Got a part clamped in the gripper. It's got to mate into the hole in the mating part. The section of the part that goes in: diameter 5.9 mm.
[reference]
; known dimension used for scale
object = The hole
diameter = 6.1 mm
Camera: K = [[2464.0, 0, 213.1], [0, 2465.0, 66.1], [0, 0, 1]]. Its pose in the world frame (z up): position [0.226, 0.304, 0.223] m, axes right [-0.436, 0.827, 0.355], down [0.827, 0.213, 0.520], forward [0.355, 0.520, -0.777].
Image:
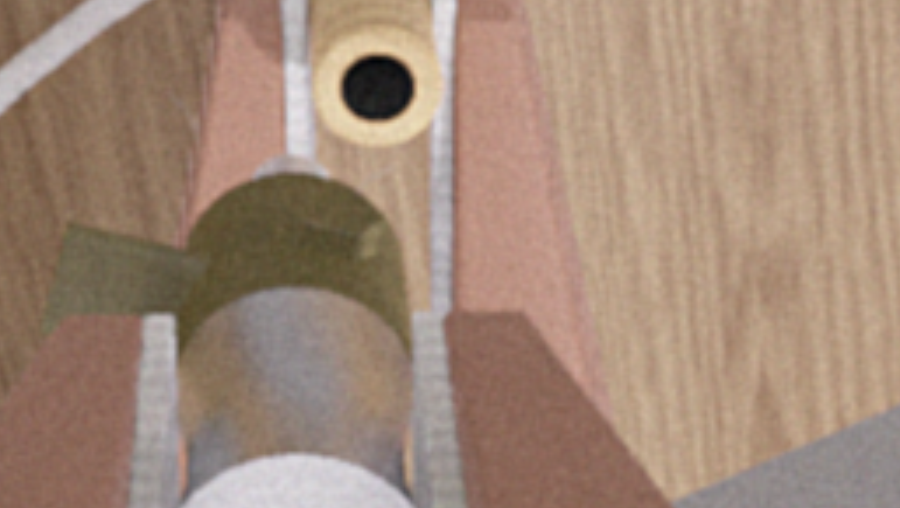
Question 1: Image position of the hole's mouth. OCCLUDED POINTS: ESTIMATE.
[377, 88]
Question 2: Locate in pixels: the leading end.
[290, 186]
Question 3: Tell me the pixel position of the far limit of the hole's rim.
[379, 124]
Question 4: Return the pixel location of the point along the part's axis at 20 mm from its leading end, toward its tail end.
[293, 321]
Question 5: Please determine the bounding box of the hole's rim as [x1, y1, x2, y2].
[338, 51, 417, 124]
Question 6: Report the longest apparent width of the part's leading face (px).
72 px
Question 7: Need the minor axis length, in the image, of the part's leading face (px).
65 px
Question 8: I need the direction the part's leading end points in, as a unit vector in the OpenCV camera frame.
[0.02, -0.39, 0.92]
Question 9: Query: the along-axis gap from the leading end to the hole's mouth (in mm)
11.0 mm
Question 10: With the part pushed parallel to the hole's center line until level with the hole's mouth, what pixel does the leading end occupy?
[289, 124]
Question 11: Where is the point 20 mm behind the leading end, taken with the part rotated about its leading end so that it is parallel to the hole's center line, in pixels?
[293, 321]
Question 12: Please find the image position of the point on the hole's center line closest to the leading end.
[383, 149]
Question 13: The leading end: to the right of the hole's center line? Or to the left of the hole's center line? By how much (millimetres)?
left, 6.9 mm
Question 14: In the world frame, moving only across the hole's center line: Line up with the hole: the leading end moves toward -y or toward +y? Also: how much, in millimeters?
+y, 4.3 mm
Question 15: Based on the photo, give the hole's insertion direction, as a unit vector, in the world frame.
[-0.01, 0.41, -0.91]
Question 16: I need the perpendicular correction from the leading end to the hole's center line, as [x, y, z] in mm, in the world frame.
[-5.7, 4.3, 2.0]
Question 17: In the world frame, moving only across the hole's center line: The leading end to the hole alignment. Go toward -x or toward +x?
-x
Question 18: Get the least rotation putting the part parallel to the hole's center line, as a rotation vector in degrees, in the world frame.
[0, 0, 0]
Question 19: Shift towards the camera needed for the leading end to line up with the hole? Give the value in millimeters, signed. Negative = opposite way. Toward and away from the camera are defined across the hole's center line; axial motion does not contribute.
2.6
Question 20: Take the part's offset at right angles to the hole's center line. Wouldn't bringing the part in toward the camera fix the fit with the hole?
Yes
